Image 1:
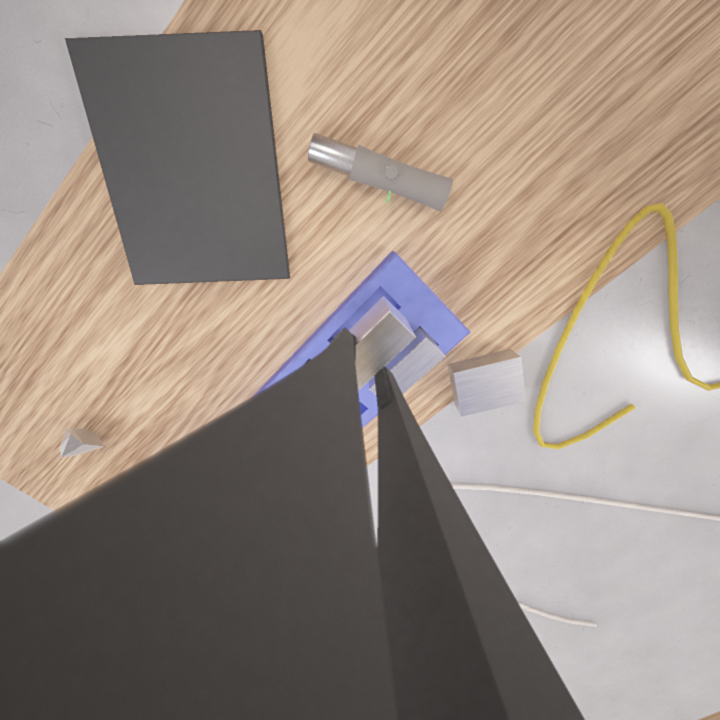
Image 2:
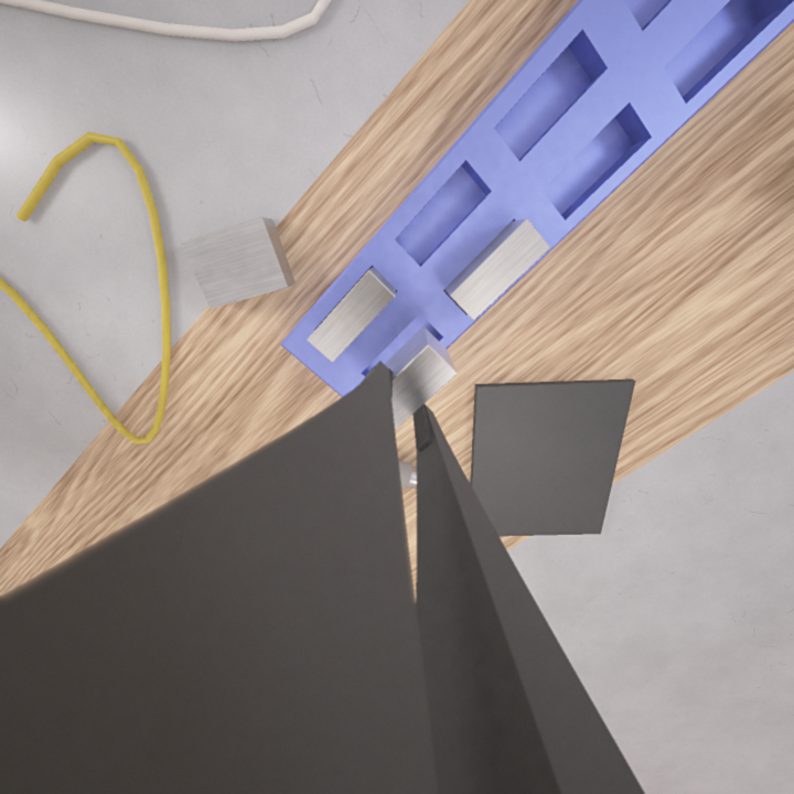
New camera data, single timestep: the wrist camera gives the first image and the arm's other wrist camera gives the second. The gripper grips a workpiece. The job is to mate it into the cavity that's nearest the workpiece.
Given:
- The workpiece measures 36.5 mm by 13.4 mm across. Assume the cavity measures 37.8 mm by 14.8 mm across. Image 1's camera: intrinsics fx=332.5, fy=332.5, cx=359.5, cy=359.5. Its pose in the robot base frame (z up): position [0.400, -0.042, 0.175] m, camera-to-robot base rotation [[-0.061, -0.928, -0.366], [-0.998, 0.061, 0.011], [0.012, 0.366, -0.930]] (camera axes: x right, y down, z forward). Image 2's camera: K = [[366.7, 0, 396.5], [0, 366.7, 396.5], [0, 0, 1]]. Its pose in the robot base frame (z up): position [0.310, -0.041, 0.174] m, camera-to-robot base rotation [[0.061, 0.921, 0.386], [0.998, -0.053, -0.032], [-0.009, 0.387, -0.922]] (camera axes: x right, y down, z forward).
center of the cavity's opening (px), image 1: (363, 324)
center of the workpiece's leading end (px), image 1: (364, 336)
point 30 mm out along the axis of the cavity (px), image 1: (365, 343)
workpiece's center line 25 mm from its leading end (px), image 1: (365, 356)
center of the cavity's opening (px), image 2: (401, 355)
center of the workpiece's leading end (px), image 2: (401, 370)
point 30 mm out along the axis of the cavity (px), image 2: (401, 378)
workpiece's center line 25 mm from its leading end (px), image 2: (402, 394)
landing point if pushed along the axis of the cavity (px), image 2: (401, 355)
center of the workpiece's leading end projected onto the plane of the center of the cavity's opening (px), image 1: (363, 323)
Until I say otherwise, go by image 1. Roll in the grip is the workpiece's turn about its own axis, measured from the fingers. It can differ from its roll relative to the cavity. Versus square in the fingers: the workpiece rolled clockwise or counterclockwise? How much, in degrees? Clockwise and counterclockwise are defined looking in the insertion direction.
counterclockwise, 2 degrees
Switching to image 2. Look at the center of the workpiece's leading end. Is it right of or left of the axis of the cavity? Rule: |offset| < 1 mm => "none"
none
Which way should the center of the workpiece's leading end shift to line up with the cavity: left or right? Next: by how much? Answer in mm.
left, 0.1 mm
